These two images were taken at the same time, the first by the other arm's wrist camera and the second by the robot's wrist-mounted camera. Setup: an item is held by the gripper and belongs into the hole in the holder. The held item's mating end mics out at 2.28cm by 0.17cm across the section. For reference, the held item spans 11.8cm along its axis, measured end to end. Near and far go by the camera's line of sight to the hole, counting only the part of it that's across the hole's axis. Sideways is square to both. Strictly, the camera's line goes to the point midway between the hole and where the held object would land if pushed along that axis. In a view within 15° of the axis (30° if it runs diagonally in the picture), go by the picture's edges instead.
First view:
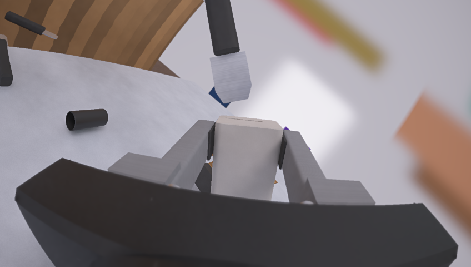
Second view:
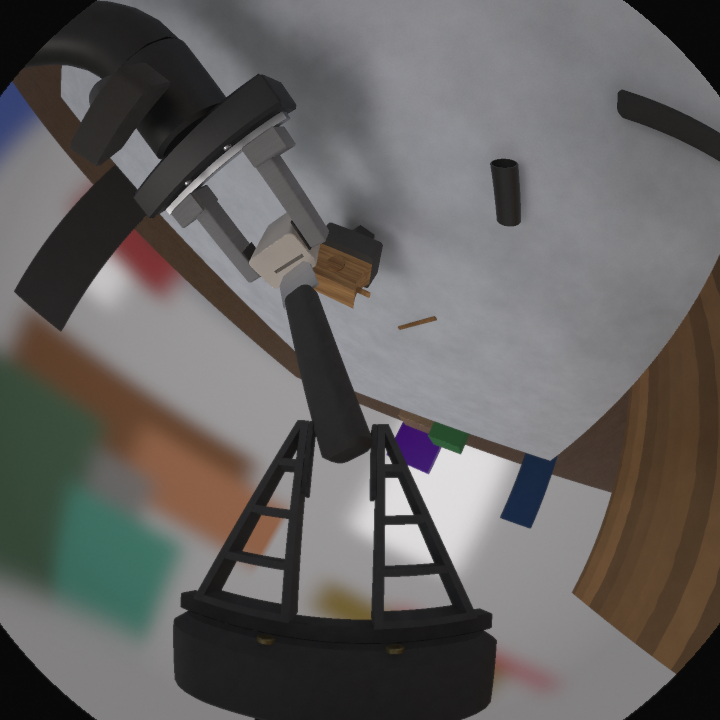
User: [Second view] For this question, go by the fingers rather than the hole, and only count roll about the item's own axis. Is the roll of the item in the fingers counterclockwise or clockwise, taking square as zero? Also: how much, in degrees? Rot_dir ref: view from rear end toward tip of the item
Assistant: counterclockwise, 32.0°
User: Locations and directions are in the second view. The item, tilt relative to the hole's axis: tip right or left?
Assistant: left
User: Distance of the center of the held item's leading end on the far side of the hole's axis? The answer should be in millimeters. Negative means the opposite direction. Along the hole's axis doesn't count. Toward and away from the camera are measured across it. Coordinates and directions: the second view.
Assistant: -4.9
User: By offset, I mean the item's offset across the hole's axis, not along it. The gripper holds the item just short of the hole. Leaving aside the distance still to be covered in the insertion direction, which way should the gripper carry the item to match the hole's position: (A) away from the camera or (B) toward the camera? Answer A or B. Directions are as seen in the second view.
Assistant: A
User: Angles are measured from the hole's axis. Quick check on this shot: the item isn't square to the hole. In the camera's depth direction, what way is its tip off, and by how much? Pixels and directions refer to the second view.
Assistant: Away from the camera, 9.1°
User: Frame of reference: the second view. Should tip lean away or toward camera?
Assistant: toward
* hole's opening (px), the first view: (243,119)
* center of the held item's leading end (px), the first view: (235,101)
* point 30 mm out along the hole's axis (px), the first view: (248,72)
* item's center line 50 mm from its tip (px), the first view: (222,27)
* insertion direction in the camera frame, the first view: [-0.10, 0.97, 0.23]
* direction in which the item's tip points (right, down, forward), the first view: [0.17, 0.98, 0.12]
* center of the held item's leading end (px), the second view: (293,269)
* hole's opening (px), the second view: (288,263)
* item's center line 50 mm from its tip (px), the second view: (307,319)
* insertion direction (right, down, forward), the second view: [-0.03, -0.79, 0.61]
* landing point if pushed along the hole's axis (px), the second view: (296,259)
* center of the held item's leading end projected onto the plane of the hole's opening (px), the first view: (234,118)
